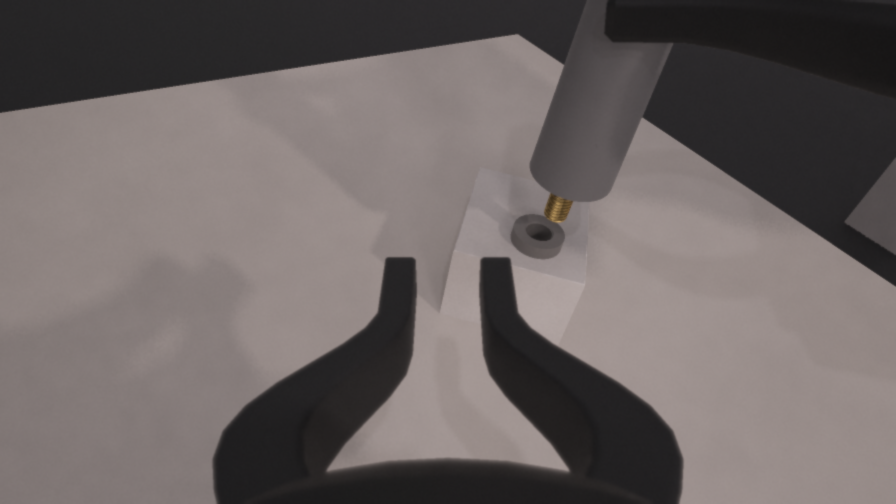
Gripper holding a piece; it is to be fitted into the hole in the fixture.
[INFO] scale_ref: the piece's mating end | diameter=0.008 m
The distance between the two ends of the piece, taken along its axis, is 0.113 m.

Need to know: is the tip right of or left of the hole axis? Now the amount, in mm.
right, 3.1 mm
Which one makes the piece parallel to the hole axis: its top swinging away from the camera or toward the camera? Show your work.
If it were straight, the piece would be seen about 54° from end-on
It's seen about 51° from end-on
Its top leans 54 - 51 = 3° toward the camera, so its tip points away from the camera
So: away
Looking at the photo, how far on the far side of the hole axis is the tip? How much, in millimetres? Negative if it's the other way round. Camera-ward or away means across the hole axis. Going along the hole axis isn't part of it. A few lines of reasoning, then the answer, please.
Tip at [555, 214], hole at [539, 231]
Gap along the axis ≈ 10.6 mm
Pushed straight in, it lands at [546, 238]
Its miss has a component of 5.0 px toward the camera
Scale that way ≈ 1.81 px/mm
Offset = 5.0 / 1.81 = 2.8 mm
So: -2.8
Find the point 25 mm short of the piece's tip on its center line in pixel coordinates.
[578, 153]
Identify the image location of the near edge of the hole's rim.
[536, 238]
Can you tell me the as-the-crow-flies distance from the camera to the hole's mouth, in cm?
20.6 cm
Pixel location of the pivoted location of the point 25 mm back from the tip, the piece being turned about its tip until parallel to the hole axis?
[577, 151]
